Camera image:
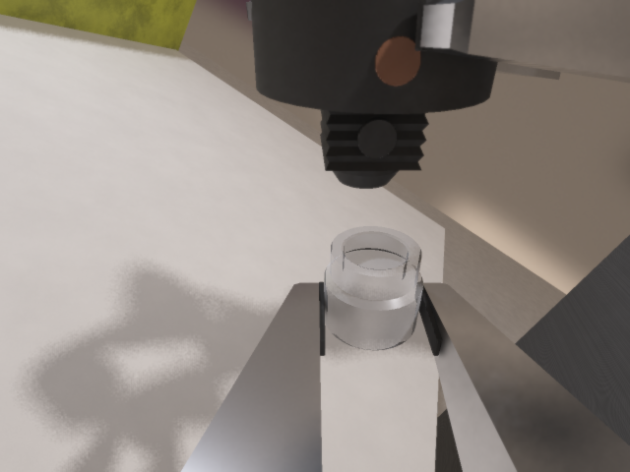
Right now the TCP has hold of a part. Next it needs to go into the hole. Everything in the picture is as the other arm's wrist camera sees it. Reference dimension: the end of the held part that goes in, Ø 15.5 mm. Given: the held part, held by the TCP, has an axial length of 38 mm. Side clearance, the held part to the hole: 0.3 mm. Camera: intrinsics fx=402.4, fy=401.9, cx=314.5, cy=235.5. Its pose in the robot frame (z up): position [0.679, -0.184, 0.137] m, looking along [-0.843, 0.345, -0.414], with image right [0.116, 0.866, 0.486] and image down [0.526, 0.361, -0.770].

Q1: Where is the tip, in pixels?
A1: (363, 178)
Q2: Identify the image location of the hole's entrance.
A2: (375, 249)
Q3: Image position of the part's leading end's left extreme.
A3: (337, 176)
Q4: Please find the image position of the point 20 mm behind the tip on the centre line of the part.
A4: (370, 77)
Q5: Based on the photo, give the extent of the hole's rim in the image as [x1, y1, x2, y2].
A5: [343, 232, 408, 268]
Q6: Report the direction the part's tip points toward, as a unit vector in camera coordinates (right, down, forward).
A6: [-0.01, 0.86, 0.51]
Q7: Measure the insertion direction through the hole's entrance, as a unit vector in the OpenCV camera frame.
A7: [0.00, 0.85, 0.53]
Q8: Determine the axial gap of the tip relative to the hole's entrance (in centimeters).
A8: 2.2 cm
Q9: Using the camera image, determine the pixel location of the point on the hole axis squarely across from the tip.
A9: (383, 168)
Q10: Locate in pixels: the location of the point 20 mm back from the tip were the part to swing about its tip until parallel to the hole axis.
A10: (370, 77)
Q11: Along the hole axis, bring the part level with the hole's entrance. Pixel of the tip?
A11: (357, 262)
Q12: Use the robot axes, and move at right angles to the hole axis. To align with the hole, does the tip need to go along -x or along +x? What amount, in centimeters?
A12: -x, 0.5 cm
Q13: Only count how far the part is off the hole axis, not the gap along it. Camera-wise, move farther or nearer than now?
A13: Farther
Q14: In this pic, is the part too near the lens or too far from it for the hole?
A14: Too near
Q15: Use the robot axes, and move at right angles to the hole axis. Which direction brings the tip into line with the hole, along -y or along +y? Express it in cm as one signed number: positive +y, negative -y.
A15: 0.5
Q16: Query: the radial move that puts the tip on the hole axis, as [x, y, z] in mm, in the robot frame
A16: [-5.0, 5.0, 2.8]
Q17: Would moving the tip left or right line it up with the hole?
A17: right
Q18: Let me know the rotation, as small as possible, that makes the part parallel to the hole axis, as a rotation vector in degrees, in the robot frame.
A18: [1, 1, 1]
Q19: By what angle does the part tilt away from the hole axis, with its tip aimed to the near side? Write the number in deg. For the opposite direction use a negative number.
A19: 1
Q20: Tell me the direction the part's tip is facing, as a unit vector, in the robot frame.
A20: [0.02, 0.48, -0.88]
